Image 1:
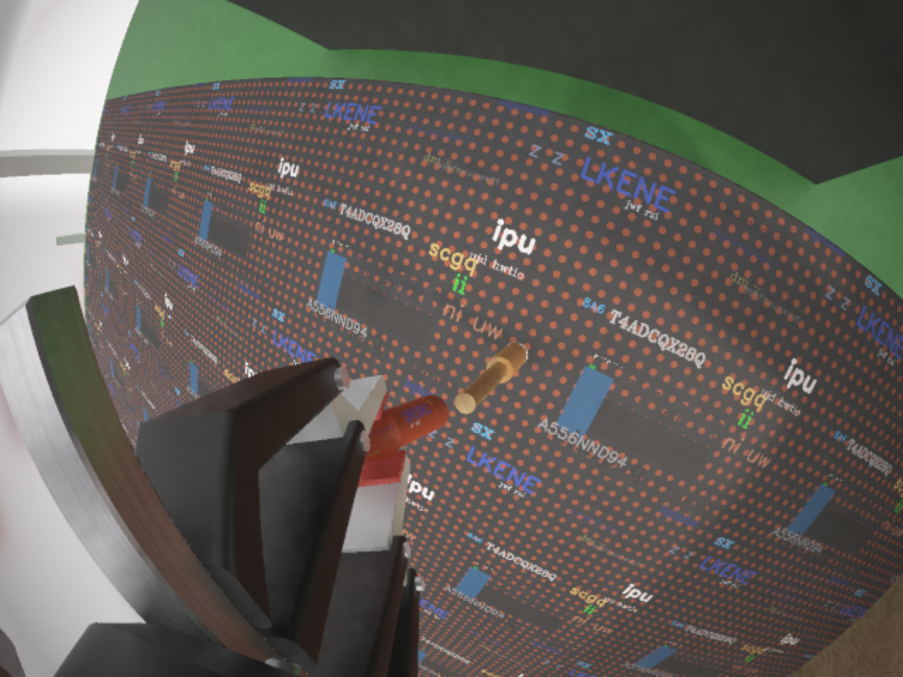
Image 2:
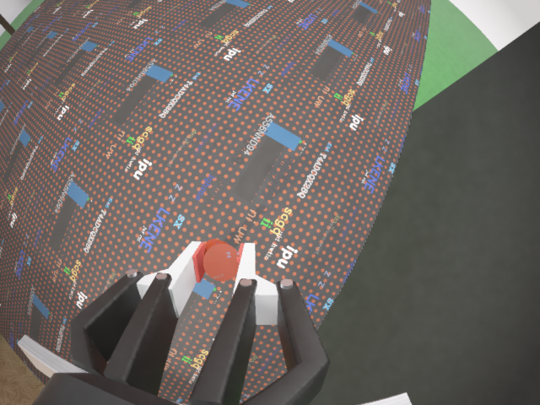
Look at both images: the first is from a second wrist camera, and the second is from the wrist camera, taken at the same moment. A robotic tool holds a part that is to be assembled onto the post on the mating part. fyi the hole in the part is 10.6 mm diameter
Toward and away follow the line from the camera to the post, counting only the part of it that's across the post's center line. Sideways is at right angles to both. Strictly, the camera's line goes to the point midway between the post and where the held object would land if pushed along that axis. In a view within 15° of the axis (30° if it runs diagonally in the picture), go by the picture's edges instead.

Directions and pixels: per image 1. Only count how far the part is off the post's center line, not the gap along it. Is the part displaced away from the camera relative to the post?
Yes
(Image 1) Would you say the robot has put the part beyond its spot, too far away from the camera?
Yes
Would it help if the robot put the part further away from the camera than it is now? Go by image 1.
No
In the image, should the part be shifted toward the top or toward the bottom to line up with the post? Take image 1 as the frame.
Toward the bottom
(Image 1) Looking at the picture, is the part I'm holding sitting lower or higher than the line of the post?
higher
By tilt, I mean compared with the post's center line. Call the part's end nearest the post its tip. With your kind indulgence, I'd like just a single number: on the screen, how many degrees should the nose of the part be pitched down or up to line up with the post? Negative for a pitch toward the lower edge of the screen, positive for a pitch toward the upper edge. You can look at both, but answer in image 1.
+8.0°
